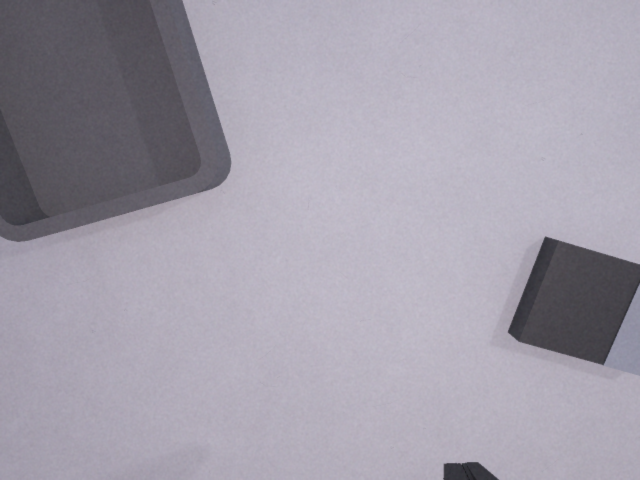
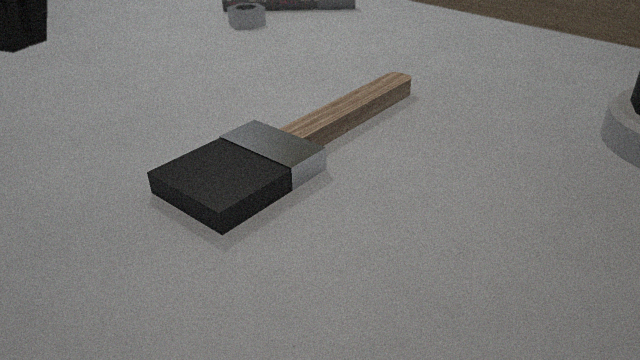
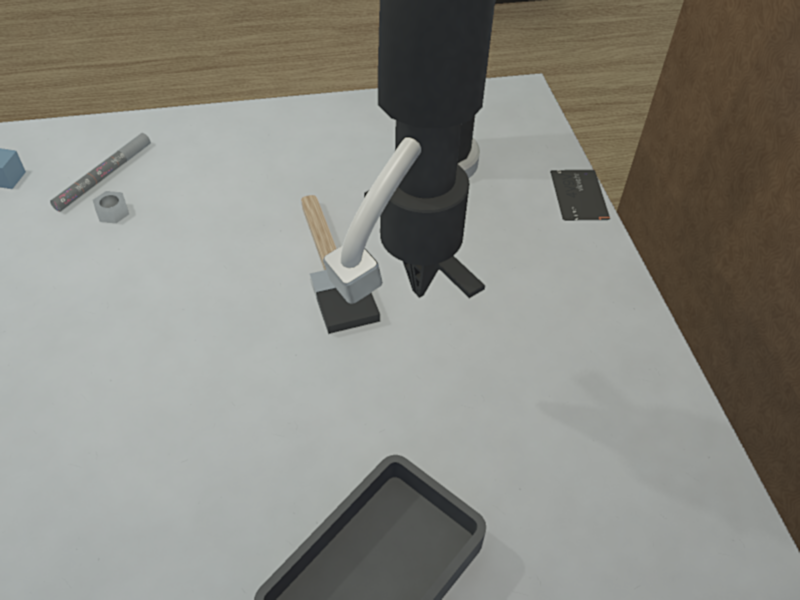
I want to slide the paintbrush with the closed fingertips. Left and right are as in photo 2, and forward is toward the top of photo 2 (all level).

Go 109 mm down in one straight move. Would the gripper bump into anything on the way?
Yes.
